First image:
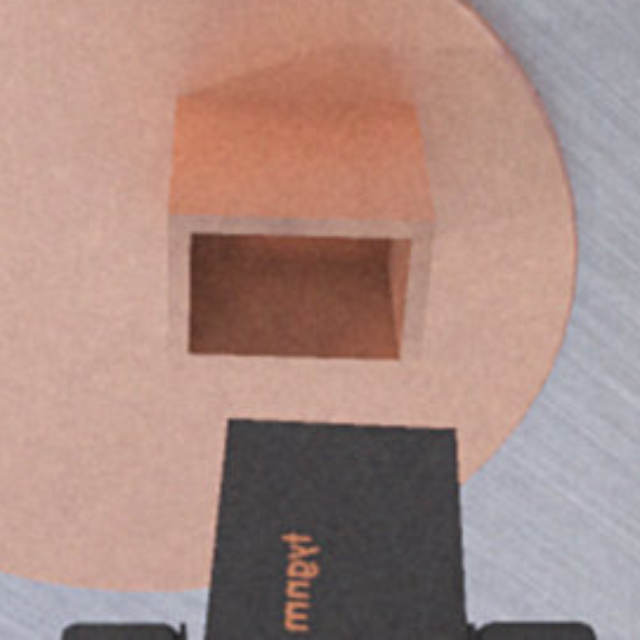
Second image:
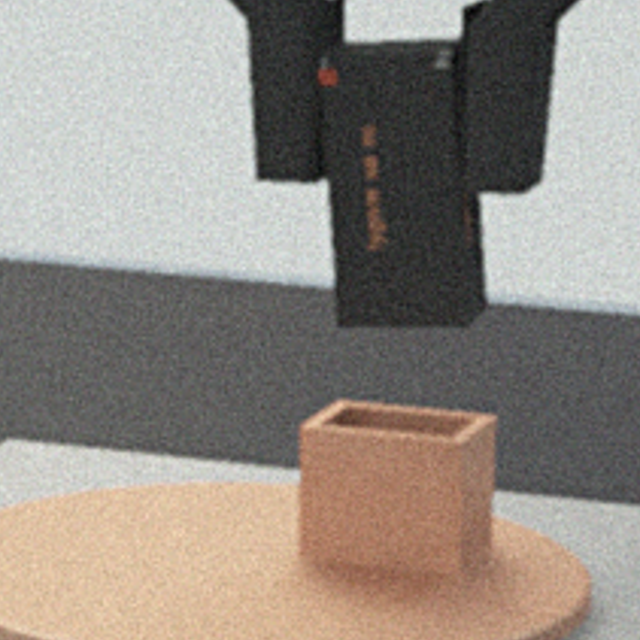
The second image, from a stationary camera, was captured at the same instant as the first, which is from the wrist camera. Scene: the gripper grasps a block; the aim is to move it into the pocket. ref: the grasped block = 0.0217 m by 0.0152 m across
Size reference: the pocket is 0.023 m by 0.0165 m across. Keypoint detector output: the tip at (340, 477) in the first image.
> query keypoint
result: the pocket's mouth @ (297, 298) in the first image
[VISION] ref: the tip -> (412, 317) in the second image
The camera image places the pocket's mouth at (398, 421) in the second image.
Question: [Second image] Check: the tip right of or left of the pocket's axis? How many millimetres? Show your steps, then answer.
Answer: Tip at (412, 317), pocket at (398, 421)
Gap along the axis ≈ 19.3 mm
Pushed straight in, it lands at (410, 431)
Its miss has a component of 12.3 px right
Scale that way ≈ 6.07 px/mm
Offset = 12.3 / 6.07 = 2.0 mm
=> Right, 2.0 mm
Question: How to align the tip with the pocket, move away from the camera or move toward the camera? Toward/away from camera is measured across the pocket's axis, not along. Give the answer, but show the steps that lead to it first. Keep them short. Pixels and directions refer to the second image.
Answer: The second image: tip at (412, 317), pocket at (398, 421)
The first image: tip at (340, 477), pocket at (297, 298)
Let g be the gap along the axis, d the offset away from the second image's camera, and s the offset to the right in the second image
s ≈ 2.0 mm
In the second image it looks 17.2 mm out along the axis: 0.97 g + 0.22 d = 17.2
In the first image it looks 17.3 mm out along the axis: 0.64 g - 0.76 d - 0.16 s = 17.3
Solving: g = 19.3 mm, d = -6.9 mm
=> Away
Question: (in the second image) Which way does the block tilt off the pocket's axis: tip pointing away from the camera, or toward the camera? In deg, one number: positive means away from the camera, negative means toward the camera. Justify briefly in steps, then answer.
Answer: If it were straight, the block would be seen about 79° from end-on
It's seen about 77° from end-on
Its rear end leans 79 - 77 = 2° toward the camera, so its tip points away from the camera
=> 2
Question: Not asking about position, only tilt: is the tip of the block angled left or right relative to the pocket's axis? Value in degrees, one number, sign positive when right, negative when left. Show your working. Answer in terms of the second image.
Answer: Tip at (412, 317)
30 mm back along its center line: (400, 138)
If it were straight, that would be at (416, 137)
The difference has a component of 15.6 px left
At about 6.21 px/mm, that's 15.6 / 6.21 = 2.5 mm
Its rear end leans asin(2.5 / 30) = 5° that way, so its tip points right
=> 5
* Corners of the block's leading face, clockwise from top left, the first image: (227, 417), (456, 427), (449, 535), (231, 524)
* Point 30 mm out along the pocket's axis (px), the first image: (306, 515)
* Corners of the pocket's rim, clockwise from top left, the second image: (317, 424), (347, 405), (478, 417), (452, 438)
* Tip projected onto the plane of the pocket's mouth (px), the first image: (330, 344)
